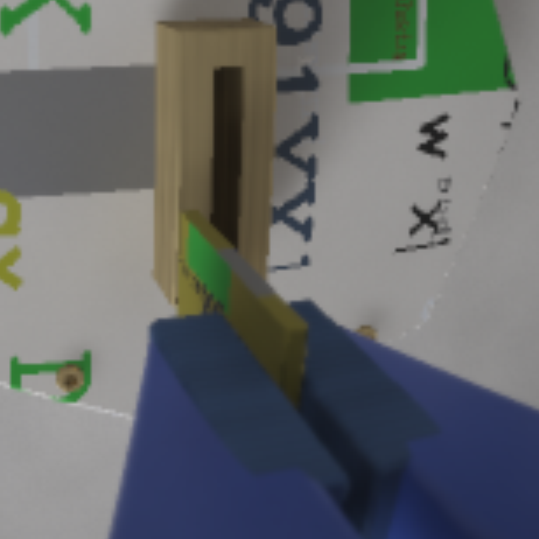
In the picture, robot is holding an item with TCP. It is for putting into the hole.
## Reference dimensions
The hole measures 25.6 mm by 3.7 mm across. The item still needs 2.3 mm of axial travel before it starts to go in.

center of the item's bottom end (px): (185, 302)
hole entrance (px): (226, 171)
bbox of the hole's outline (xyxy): [208, 66, 243, 271]
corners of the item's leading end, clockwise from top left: (180, 210), (197, 209), (189, 384), (173, 386)
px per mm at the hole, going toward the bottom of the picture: 8.0
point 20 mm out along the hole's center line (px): (293, 226)
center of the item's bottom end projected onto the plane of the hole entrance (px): (180, 294)
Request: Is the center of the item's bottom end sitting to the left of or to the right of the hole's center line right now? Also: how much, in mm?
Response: left, 5 mm
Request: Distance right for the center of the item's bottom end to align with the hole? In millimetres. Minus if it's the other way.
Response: 5
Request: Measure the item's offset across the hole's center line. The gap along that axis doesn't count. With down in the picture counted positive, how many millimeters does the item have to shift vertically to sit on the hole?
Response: -16 mm
